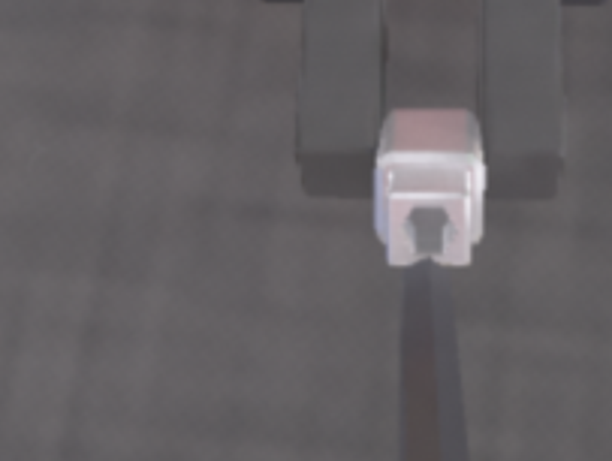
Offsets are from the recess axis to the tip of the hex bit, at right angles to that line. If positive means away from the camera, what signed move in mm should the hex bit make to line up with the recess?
-3.7 mm

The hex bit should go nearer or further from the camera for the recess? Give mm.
Nearer, 3.7 mm.

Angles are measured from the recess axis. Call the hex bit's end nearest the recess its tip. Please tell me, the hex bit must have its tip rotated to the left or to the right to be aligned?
To the right.

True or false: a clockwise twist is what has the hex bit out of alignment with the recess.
False

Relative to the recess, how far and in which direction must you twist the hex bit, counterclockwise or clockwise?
Twist it 22° clockwise.
